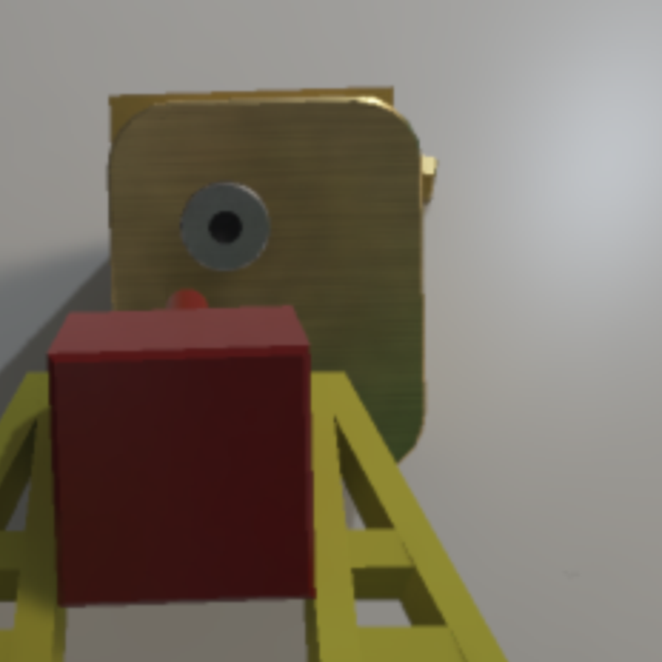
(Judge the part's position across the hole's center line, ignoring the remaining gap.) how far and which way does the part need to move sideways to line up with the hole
6 mm right

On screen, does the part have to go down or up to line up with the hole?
Up

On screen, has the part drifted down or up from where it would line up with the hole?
Down

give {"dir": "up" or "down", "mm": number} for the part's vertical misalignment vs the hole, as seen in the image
{"dir": "down", "mm": 4}
